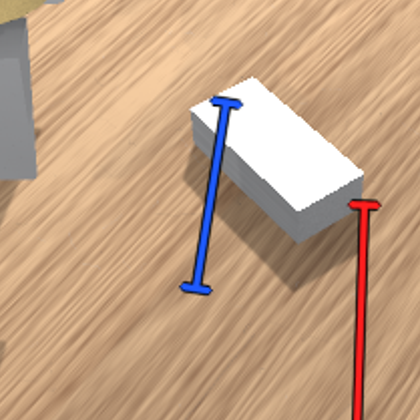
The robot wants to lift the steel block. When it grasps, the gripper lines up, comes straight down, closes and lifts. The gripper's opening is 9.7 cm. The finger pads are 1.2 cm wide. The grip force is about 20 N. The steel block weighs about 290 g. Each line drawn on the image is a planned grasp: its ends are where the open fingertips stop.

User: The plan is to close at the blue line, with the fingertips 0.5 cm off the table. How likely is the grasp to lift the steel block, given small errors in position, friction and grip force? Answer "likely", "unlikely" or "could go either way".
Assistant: unlikely
